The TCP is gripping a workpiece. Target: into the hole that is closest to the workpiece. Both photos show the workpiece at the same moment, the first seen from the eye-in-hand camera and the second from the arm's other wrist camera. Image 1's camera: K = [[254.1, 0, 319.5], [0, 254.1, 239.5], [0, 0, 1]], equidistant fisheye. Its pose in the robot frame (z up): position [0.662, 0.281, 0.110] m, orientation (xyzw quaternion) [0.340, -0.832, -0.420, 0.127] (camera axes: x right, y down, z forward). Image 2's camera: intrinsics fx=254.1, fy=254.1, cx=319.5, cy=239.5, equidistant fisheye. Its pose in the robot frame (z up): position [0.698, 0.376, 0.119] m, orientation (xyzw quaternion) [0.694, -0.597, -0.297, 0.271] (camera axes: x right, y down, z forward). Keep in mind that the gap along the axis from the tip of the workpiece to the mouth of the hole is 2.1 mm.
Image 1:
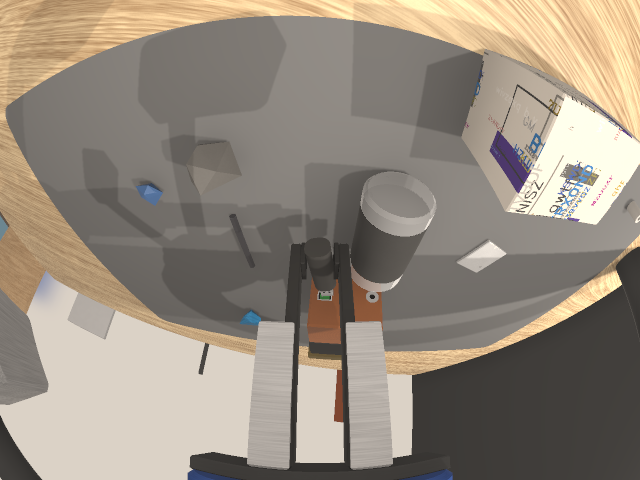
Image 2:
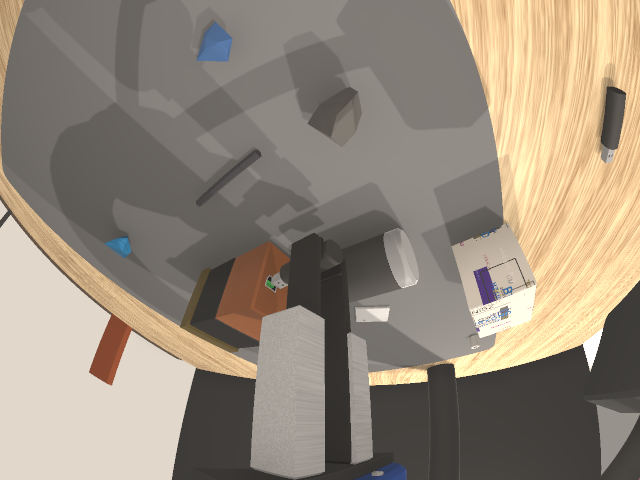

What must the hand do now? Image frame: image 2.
Swing the workpiece's rear end 5° toward the bottom of the picture and 5° to the far side, pivoting on its tip. Turn it 4° clockwise, as seen from its rear end. Move the workpiece 2.2 mm to the near side. Then push it straight in.
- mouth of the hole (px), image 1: (324, 294)
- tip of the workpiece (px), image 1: (327, 291)
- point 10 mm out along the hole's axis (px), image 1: (325, 287)
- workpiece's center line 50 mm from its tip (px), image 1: (317, 247)
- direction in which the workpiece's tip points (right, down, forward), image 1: [0.13, 0.62, 0.77]
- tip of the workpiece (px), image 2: (276, 281)
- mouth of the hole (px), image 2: (271, 283)
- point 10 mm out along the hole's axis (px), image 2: (282, 279)
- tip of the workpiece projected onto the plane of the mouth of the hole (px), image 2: (273, 282)
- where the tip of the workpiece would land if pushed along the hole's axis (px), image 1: (327, 292)
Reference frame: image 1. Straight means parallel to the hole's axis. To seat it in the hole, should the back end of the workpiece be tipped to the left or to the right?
right
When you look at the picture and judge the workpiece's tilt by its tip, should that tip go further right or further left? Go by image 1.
The tip should go further left.
